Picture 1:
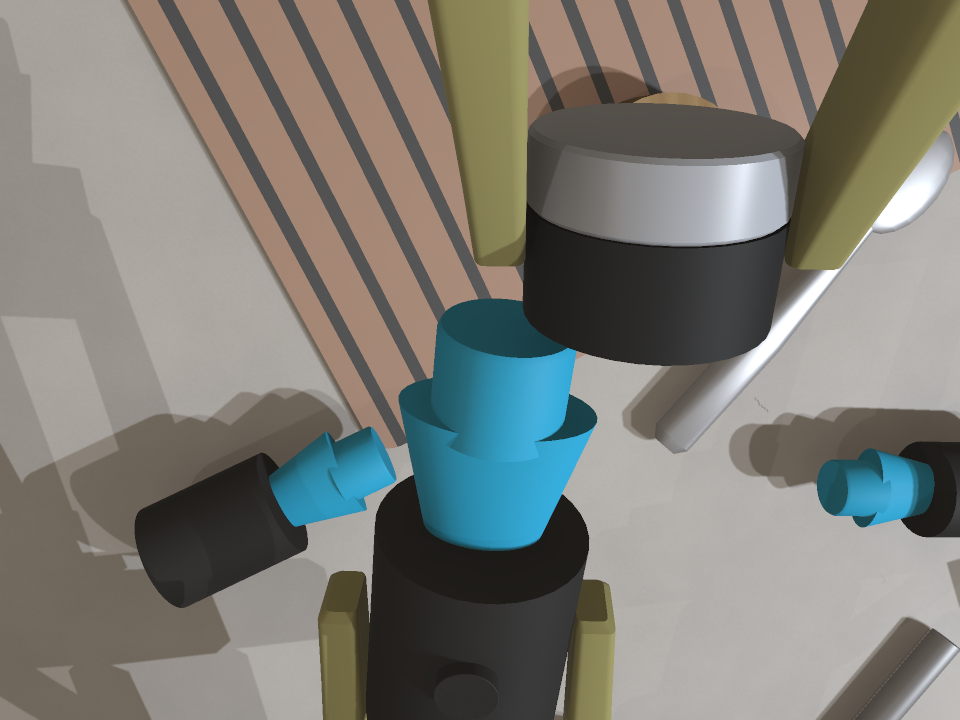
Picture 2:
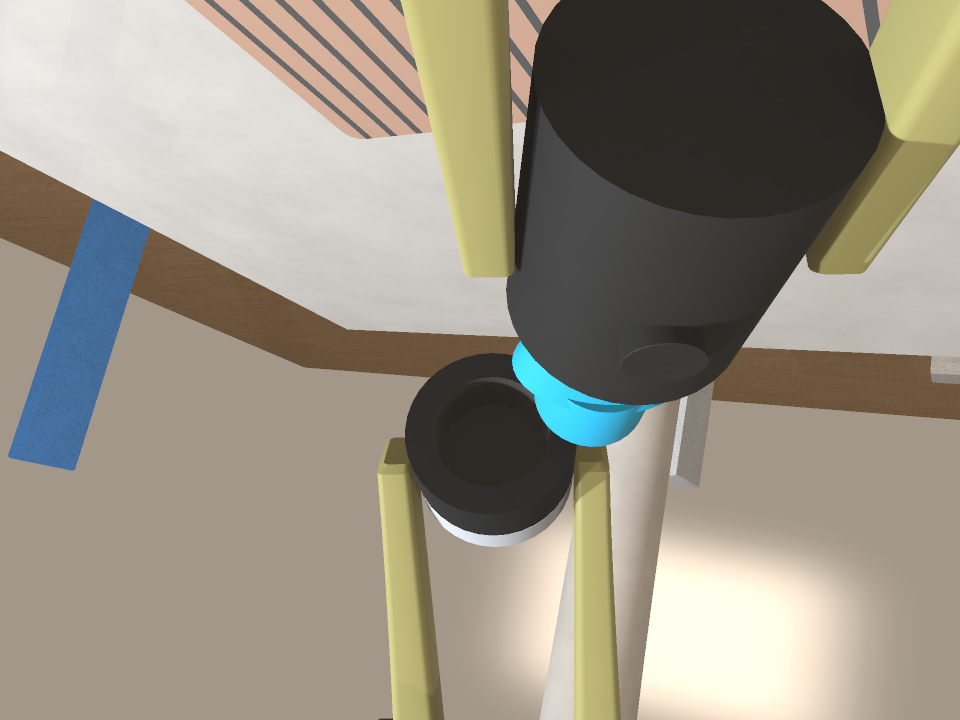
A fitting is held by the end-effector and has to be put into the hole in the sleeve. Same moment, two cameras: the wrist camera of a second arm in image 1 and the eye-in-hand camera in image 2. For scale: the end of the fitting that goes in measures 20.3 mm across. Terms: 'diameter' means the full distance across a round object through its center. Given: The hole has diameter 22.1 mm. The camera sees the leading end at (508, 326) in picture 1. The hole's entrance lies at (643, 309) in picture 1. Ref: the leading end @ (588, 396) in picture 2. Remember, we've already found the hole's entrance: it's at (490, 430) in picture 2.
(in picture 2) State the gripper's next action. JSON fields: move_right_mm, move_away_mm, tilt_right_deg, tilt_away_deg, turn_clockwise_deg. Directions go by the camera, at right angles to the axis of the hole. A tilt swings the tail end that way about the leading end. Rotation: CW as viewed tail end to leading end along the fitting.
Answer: {"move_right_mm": -18.0, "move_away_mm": -4.9, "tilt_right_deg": -5, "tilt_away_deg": 0, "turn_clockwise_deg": 0}
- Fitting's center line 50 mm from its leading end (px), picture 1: (474, 589)
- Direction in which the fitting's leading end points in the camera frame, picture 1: [0.10, -0.88, -0.46]
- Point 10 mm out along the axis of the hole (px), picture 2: (488, 408)
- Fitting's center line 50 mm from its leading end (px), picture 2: (647, 238)
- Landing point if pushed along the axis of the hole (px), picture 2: (587, 407)
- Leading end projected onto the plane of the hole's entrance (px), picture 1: (509, 292)
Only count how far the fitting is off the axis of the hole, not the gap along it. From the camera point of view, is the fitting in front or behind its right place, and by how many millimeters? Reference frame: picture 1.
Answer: Behind, 3.0 mm
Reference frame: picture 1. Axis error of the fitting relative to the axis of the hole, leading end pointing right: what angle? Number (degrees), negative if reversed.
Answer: 5
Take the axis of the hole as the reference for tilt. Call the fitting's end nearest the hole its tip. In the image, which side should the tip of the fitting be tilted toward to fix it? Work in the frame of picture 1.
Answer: Left
